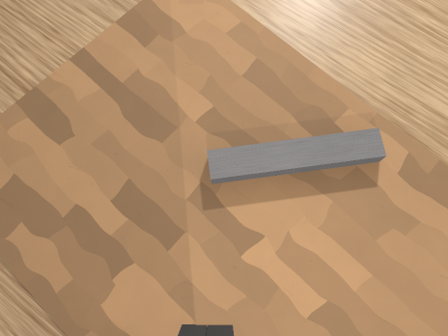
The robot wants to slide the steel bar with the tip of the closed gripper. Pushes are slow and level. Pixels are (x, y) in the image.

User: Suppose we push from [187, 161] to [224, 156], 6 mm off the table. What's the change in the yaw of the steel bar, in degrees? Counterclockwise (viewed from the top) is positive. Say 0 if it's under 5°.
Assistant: 0
